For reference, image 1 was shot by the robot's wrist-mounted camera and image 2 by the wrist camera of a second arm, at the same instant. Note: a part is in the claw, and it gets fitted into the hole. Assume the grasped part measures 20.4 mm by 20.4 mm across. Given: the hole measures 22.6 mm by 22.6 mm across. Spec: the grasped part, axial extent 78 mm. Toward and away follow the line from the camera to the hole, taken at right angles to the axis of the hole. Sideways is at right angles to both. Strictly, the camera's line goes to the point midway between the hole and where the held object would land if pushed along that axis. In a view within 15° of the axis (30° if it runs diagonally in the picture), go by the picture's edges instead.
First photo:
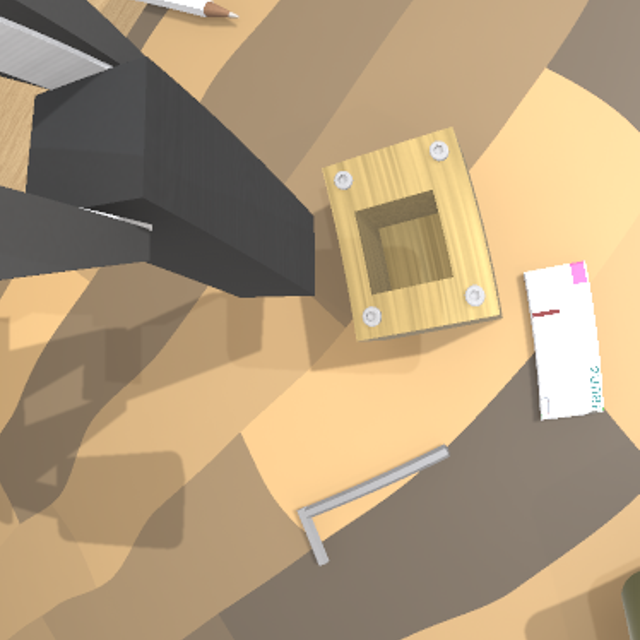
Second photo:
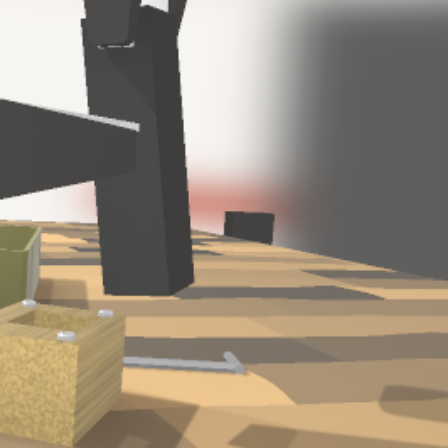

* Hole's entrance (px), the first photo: [402, 242]
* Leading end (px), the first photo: [277, 257]
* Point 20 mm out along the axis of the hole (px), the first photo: [384, 228]
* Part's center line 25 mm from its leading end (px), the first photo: [239, 232]
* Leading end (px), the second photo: [150, 288]
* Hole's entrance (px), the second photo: [53, 320]
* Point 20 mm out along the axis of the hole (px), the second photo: [57, 257]
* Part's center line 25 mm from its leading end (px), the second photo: [143, 204]
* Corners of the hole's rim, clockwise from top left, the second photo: [5, 322], [34, 309], [98, 318], [75, 331]
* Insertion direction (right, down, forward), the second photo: [-0.05, 0.99, 0.09]
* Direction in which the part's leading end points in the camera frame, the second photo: [0.09, 0.99, 0.10]
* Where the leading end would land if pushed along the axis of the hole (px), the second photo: [147, 334]
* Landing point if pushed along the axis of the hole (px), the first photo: [297, 263]
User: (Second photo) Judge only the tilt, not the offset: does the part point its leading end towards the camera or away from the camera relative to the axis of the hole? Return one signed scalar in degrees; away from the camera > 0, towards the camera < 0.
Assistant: 1
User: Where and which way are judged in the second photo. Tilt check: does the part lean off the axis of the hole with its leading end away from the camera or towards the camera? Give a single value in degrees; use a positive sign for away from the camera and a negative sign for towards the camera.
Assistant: 1
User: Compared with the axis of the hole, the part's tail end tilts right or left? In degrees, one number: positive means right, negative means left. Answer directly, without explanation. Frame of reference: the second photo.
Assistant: -8
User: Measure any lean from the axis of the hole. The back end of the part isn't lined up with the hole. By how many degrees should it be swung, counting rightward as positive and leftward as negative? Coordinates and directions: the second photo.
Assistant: +8°
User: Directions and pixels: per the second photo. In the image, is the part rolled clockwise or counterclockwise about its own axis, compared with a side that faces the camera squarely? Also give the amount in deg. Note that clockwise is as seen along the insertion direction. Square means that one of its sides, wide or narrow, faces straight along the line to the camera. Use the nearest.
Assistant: 24° clockwise
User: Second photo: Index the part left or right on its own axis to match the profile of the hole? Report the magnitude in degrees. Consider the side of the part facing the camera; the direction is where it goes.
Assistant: 9° right
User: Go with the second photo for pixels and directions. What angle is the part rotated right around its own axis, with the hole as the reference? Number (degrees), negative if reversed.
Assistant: -9
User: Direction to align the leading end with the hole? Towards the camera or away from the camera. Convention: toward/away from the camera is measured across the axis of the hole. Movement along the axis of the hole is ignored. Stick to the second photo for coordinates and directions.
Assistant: Away
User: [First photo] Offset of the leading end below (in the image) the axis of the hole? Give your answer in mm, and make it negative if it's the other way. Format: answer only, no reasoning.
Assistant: 17
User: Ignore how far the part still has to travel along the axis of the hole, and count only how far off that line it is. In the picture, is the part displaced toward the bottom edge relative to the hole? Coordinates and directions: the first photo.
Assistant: Yes
